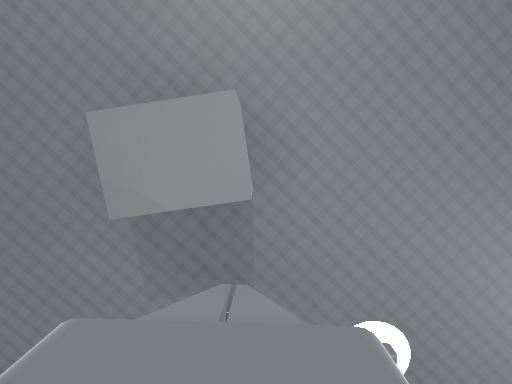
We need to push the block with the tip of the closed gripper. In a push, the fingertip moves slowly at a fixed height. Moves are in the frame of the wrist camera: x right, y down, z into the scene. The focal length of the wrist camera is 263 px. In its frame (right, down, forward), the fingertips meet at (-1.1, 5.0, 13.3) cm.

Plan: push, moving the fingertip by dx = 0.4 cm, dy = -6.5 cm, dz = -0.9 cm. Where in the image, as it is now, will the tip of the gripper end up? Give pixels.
(242, 159)

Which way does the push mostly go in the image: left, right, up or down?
up

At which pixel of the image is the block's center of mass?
(182, 156)

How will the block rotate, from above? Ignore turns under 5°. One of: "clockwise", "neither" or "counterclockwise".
counterclockwise
